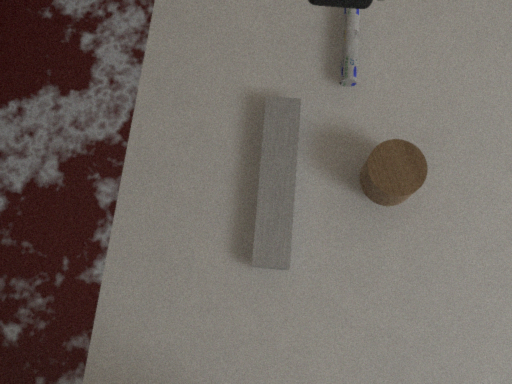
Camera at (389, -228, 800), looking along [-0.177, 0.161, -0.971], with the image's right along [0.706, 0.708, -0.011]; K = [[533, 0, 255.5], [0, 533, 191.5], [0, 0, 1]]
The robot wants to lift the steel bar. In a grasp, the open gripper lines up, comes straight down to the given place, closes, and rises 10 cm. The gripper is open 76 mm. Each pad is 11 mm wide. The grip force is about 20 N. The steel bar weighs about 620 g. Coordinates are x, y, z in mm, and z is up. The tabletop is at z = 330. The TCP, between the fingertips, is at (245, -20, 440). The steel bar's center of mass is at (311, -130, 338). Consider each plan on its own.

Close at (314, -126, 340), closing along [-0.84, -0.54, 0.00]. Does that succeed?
Yes

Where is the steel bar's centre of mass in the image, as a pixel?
(277, 181)

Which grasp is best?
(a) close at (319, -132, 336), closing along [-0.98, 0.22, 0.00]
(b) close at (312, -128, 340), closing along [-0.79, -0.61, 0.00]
(b)

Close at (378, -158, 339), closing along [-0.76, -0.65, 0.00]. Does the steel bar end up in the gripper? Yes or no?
No

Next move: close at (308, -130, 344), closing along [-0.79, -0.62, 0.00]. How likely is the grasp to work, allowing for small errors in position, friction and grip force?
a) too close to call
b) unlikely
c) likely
a
